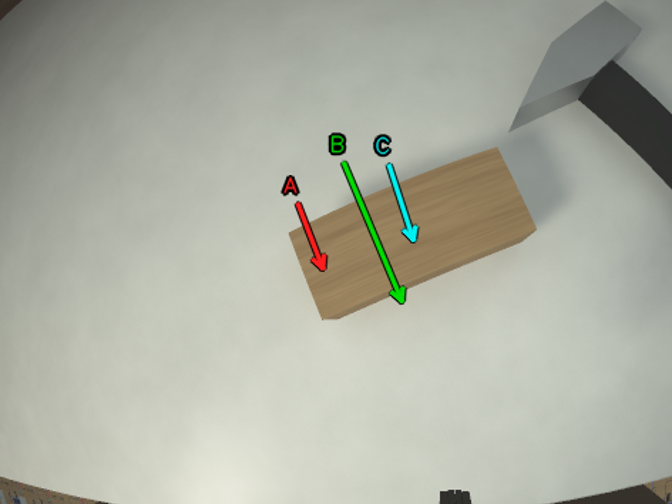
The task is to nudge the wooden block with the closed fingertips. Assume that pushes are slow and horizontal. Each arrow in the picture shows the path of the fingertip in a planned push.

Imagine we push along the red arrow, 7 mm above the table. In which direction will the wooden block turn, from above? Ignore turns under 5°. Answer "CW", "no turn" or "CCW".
CCW
